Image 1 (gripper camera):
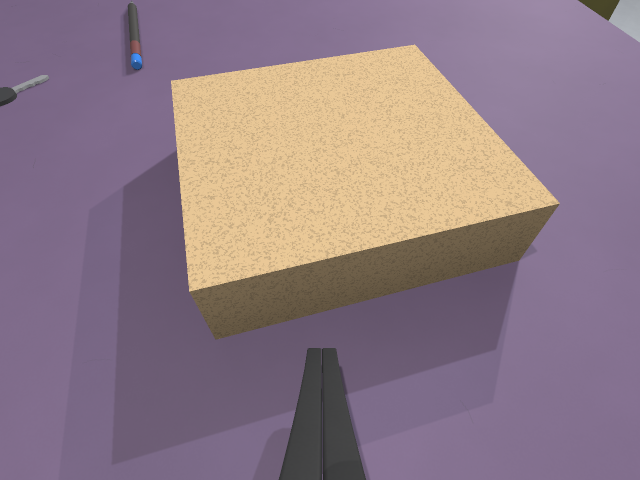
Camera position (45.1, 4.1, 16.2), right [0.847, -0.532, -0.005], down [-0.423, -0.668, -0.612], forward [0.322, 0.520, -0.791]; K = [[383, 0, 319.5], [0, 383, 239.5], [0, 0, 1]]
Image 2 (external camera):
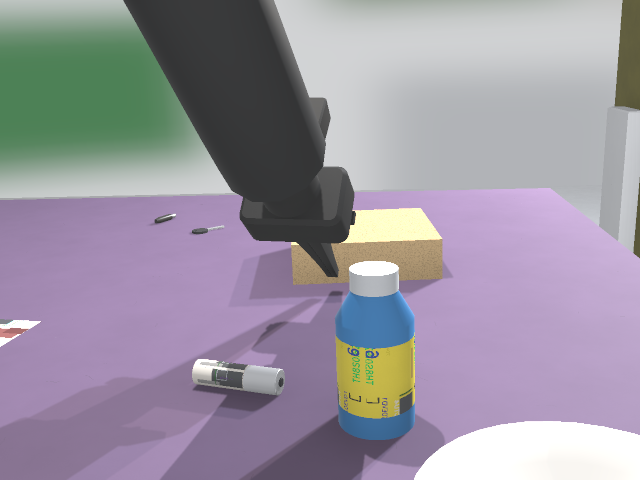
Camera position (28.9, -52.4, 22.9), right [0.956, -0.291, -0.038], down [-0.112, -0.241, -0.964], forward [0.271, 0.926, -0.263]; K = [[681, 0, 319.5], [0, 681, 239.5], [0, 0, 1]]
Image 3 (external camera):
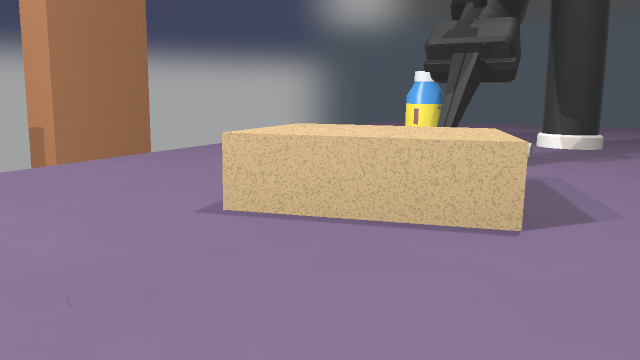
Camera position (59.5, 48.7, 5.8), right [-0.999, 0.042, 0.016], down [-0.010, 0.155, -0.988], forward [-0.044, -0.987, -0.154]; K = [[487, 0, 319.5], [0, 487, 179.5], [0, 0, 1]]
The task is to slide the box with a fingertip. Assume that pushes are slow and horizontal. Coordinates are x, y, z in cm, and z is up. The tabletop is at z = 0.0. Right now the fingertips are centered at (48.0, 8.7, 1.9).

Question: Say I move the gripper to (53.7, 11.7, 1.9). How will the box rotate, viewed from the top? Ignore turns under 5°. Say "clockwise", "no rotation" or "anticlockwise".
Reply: anticlockwise

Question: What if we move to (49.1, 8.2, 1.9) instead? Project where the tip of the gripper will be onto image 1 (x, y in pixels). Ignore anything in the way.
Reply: (352, 350)
